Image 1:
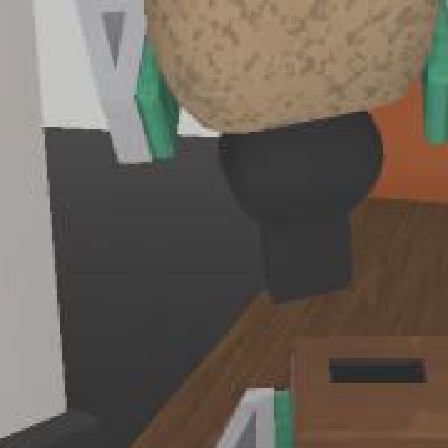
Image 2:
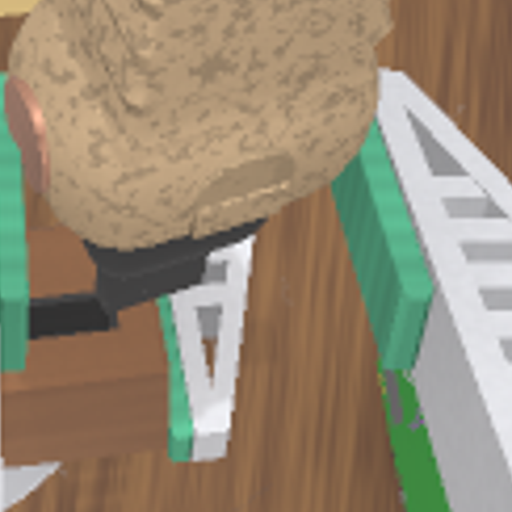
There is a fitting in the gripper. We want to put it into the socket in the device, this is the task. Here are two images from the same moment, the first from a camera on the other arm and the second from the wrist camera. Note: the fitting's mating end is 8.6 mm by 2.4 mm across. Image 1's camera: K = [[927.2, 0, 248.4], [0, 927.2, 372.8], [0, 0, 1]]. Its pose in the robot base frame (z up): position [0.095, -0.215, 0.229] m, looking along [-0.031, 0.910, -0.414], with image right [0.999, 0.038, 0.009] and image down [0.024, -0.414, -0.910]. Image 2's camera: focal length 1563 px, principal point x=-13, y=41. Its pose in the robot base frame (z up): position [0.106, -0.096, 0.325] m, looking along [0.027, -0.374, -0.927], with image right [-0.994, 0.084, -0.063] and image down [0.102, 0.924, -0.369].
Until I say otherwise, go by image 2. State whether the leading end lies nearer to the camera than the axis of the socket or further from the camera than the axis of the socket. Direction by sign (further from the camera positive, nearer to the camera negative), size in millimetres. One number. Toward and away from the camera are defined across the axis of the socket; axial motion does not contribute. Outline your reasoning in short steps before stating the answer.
Image 2: leading end at x=147, y=288, socket at x=58, y=315
Image 1: leading end at x=309, y=290, socket at x=376, y=370
Let g be the gap along the axis, d the offset away from image 2's camera, and s the offset to the right in image 2
s ≈ 7.6 mm
In image 2 it looks 1.7 mm out along the axis: 0.48 g + 0.87 d - 0.05 s = 1.7
In image 1 it looks 7.5 mm out along the axis: 0.75 g - 0.66 d - 0.04 s = 7.5
Solving: g = 8.4 mm, d = -2.3 mm
So: -2.3
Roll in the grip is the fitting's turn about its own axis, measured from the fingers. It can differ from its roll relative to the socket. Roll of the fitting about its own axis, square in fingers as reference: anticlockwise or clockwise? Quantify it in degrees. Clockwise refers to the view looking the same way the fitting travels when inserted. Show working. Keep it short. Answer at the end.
Across its leading end, its midline runs from x=101, y=302 to x=192, y=273
Square in the fingers, that would run from x=97, y=288 to x=196, y=288
So it's rolled about 19° anticlockwise
So: Anticlockwise, 19 deg
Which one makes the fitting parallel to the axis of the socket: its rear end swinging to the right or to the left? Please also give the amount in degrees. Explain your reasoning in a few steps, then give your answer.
Leading end at x=147, y=288
30 mm back along its center line: x=192, y=77
If it were straight, that would be at x=149, y=63
The difference has a component of 42.7 px to the right
At about 15.05 px/mm, that's 42.7 / 15.05 = 2.8 mm
Its rear end leans asin(2.8 / 30) = 5° that way, so its leading end points to the left
So: Left, 5 deg
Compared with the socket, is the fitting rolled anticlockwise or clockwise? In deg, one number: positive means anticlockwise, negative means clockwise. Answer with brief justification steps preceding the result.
Across its leading end, its midline runs from x=101, y=302 to x=192, y=273
Matched to the socket, that would run from x=98, y=292 to x=196, y=284
So it's rolled about 14° anticlockwise
So: 14
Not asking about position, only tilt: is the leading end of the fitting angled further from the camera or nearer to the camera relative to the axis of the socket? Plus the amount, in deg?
Further, 2 deg
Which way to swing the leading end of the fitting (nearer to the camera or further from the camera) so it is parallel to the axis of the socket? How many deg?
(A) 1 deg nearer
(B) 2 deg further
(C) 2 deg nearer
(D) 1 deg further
C
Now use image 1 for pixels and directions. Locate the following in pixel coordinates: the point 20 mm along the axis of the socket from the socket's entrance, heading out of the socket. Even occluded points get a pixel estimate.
x=393, y=208
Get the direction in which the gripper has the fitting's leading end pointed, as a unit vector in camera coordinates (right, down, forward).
[0.10, 0.78, 0.62]
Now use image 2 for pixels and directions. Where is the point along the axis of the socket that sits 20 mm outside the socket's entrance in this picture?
x=47, y=189
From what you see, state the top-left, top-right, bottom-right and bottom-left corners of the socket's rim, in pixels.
x=4, y=306, x=108, y=293, x=113, y=324, x=7, y=337
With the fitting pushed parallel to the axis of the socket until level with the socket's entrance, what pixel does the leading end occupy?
x=146, y=337
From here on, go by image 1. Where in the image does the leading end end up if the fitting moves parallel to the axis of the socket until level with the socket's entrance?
x=307, y=352
